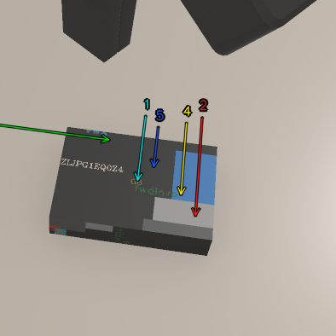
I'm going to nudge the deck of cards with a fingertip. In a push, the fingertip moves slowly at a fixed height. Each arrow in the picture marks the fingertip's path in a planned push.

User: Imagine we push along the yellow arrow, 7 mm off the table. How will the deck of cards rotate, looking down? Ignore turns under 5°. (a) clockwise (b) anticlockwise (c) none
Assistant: a

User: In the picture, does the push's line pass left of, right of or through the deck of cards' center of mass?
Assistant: Right of it

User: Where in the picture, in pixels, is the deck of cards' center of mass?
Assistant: [134, 189]
